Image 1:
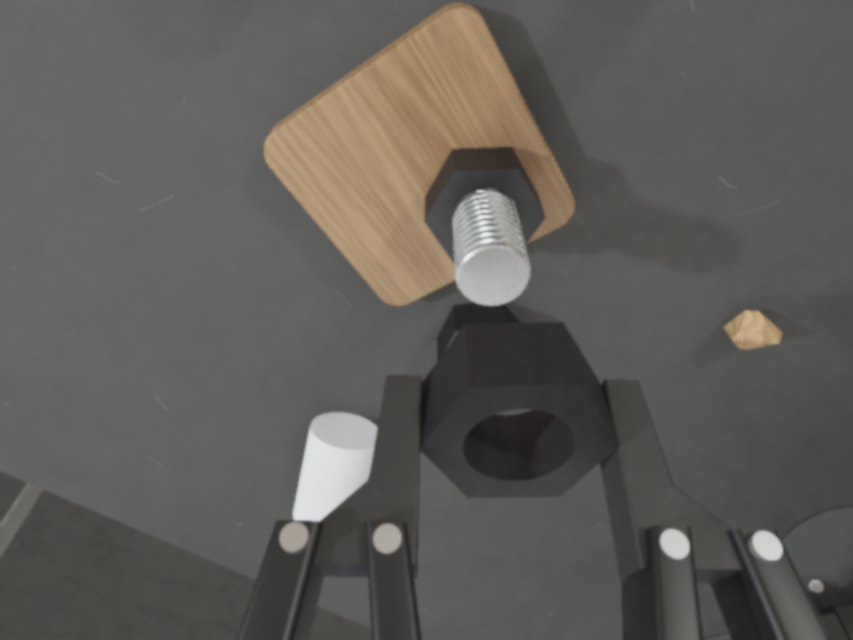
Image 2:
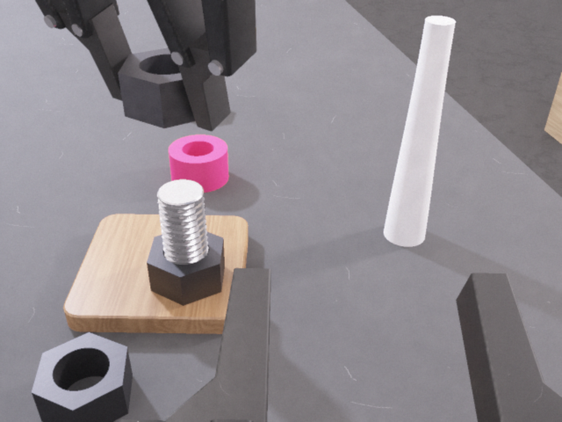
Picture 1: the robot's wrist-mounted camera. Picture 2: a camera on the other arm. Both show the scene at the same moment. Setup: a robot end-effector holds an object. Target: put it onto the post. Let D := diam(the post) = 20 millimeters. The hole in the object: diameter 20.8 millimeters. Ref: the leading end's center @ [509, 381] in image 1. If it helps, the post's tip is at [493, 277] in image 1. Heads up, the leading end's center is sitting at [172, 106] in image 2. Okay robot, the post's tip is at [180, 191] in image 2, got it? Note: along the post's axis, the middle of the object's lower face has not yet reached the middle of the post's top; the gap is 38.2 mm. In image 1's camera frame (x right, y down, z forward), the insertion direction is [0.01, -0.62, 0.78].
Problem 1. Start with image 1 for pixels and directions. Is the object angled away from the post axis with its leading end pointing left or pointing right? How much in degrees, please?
0°

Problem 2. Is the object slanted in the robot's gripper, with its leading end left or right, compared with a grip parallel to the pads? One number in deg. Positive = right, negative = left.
0

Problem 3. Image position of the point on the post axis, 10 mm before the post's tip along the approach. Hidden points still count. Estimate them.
[497, 300]

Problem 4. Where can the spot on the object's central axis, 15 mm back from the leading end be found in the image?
[517, 438]

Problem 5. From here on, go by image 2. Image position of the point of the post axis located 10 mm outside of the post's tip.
[178, 170]

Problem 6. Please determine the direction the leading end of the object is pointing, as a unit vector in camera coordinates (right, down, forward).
[-0.01, 0.82, 0.57]

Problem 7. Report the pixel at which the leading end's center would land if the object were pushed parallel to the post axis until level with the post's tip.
[180, 191]

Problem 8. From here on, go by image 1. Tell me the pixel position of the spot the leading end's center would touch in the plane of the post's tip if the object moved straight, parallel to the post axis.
[493, 277]

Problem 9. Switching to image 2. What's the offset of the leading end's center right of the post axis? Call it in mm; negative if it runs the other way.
0.0

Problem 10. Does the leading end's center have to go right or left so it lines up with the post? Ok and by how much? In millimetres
0.0 mm
